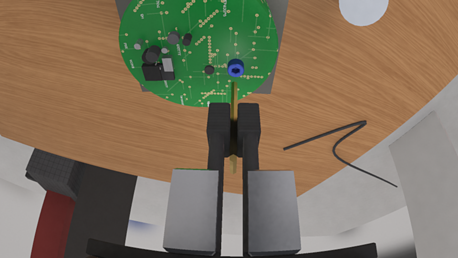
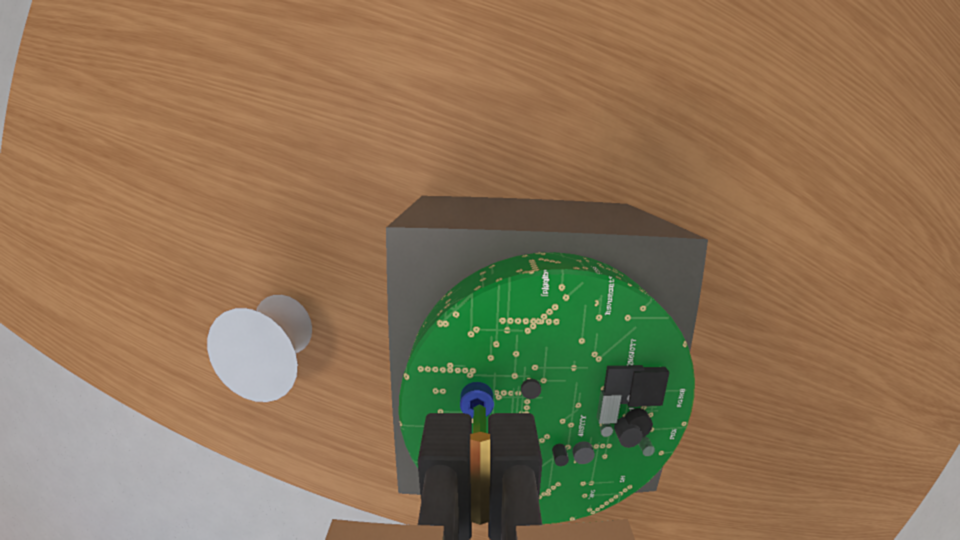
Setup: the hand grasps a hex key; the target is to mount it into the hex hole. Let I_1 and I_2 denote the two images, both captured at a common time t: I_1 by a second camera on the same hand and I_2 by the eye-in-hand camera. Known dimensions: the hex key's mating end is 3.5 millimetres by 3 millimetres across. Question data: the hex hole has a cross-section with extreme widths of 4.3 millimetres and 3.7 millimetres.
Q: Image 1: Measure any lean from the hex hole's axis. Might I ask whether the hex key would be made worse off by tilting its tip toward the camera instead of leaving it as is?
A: Yes
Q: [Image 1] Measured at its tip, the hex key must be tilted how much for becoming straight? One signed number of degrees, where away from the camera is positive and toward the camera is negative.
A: +7°
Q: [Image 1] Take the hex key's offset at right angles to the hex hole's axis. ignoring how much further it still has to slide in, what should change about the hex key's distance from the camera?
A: make it closer
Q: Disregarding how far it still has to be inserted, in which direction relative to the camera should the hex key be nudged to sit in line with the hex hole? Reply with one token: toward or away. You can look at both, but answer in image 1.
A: toward
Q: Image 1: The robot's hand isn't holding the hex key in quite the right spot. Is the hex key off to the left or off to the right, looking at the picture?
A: It's off to the left.
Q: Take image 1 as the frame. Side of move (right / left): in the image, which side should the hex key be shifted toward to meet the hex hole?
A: Right
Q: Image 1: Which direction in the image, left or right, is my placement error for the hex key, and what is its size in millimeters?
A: Left, 0.7 mm
